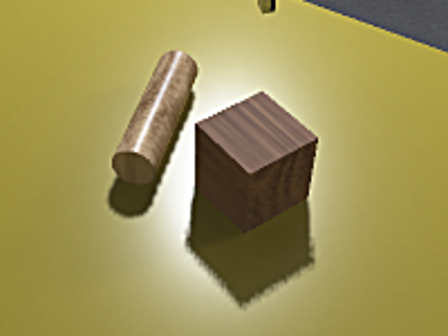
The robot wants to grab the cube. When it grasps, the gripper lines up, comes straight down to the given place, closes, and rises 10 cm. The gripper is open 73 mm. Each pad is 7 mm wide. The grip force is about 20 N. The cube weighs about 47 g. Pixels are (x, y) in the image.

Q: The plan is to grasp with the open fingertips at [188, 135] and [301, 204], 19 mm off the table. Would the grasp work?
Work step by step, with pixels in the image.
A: Way in: clear.
The fingers overlap it by 23 mm from their tips.
Width at the pads: 45 mm
Once gripped, the pads press on it about 15° from head-on.
Weight: about 47 g
Center of mass: [253, 161], 6 mm horizontally from the middle of where it's gripped
The pads can hold that.
Answer: Yes.
